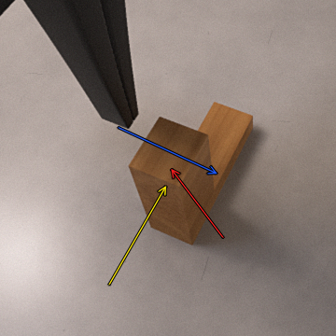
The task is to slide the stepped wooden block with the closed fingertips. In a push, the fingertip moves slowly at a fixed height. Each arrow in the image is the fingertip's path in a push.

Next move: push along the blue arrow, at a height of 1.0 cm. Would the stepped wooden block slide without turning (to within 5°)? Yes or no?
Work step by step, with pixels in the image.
The push goes from [118, 127] to [216, 173].
In the image, it goes mostly right.
The center of mass is at [188, 174]. Projected to the push's height, it's at [190, 190].
The push's line passes above the center of mass.
Pushing right, above the center of mass, turns it clockwise.
Answer: No
